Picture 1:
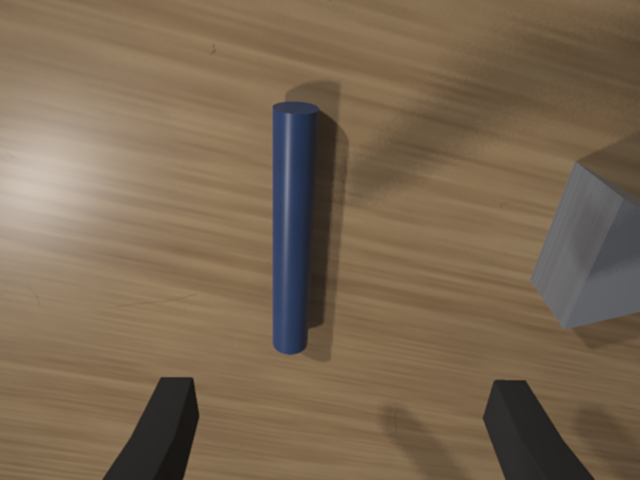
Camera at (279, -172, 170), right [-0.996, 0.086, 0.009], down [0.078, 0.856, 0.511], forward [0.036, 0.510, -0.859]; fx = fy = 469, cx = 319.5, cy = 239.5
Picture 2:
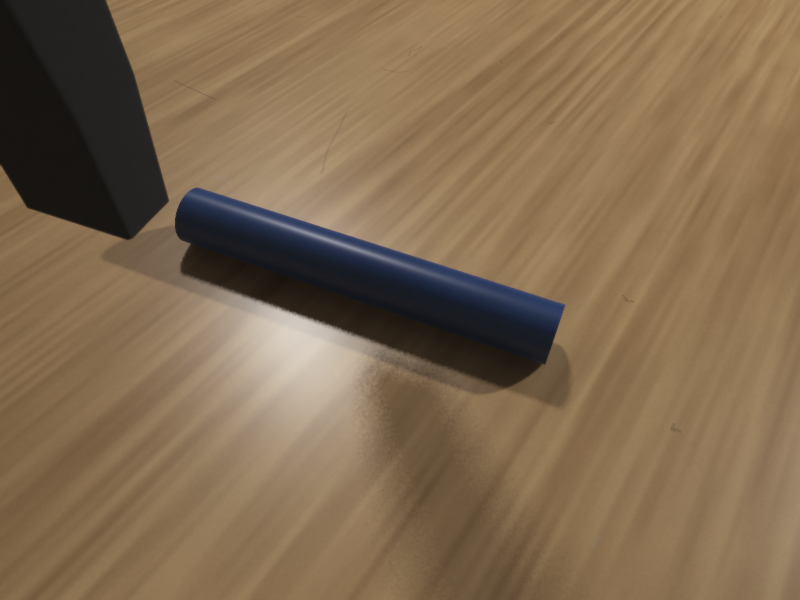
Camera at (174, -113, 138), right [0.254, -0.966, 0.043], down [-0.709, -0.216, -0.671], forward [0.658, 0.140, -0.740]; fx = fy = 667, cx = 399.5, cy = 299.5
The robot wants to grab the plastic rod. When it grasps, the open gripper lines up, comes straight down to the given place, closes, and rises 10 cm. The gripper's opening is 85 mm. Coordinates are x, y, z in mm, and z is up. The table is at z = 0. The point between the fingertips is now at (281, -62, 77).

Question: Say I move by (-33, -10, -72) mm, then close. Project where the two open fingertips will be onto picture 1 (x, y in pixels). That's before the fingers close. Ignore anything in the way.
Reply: (309, 233) and (515, 236)

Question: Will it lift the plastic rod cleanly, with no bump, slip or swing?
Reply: No

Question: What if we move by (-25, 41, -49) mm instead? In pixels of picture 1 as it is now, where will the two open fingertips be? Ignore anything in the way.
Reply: (302, 367) and (501, 369)

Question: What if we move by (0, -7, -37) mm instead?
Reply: (215, 300) and (456, 303)
